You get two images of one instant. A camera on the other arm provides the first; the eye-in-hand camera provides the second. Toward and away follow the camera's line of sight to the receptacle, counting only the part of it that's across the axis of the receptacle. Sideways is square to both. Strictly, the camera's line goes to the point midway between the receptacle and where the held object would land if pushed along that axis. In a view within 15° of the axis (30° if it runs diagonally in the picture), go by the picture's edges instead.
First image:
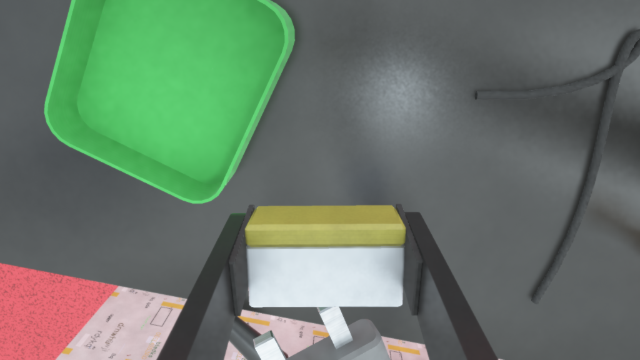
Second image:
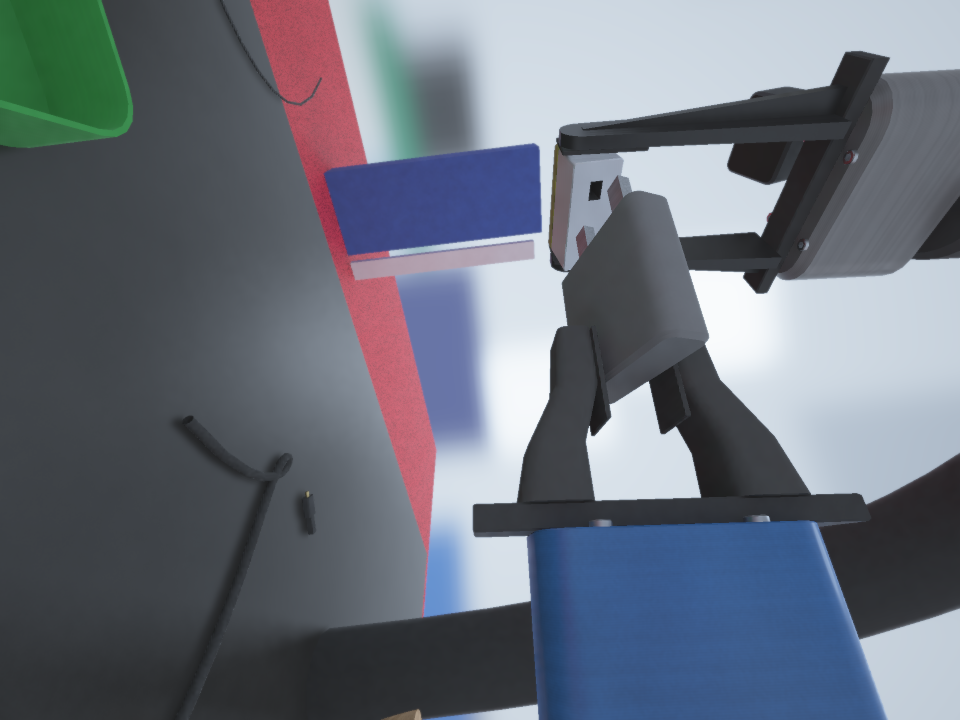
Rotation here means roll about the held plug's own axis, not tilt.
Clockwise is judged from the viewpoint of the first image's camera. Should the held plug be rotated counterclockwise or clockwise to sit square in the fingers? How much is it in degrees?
clockwise, 16°

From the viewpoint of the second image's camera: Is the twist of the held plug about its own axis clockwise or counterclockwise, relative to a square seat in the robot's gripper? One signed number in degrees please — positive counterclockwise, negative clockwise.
-16

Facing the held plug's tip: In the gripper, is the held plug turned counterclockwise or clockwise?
counterclockwise

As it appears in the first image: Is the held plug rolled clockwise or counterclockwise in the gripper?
counterclockwise

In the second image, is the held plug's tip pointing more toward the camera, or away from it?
away
